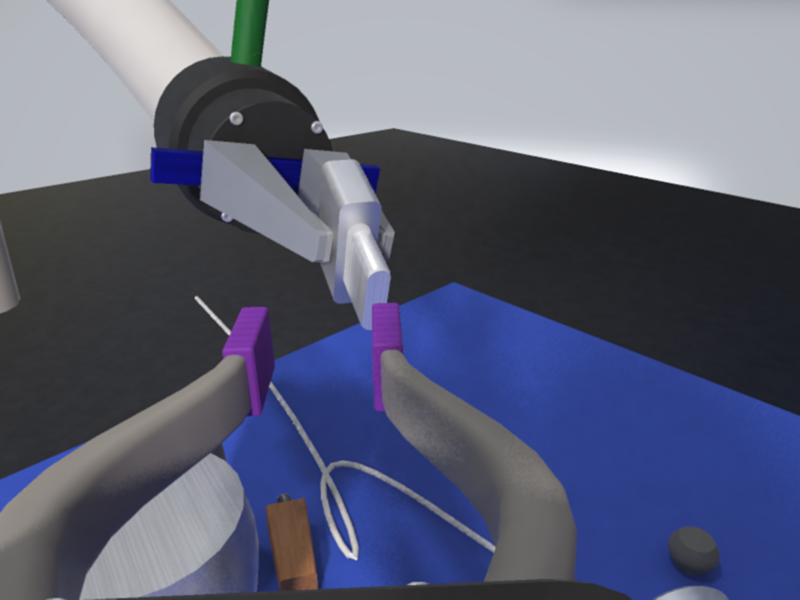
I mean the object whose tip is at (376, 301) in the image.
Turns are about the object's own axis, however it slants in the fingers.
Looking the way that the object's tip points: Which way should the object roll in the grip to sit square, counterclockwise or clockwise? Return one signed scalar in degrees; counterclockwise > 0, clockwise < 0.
12.3

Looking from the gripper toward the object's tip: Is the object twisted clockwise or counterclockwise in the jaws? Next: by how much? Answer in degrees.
12.3 deg clockwise
